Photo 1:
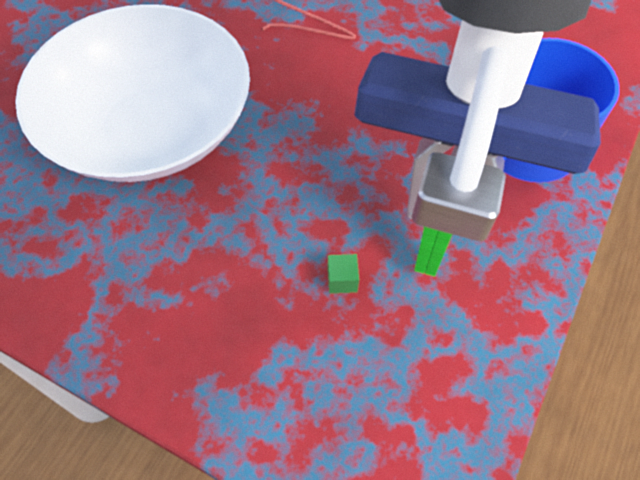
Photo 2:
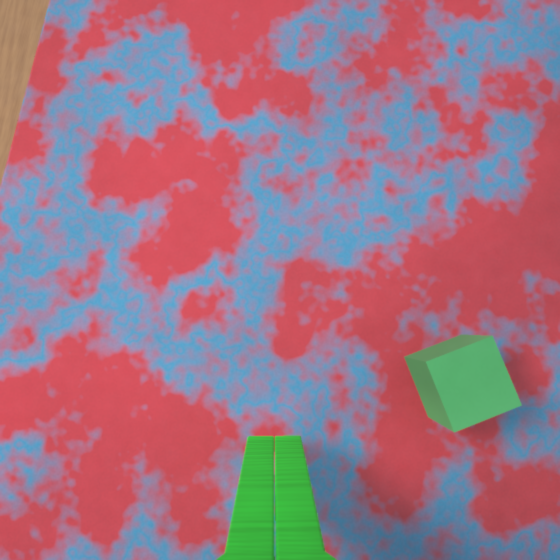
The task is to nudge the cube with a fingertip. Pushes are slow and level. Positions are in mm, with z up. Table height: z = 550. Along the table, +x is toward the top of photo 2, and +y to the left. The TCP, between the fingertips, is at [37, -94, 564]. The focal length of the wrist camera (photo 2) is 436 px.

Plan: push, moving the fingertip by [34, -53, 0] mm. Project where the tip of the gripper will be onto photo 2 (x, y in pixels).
[441, 354]

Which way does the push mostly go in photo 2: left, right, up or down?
right

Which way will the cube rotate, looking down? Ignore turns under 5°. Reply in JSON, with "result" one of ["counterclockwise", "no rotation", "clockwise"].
{"result": "clockwise"}
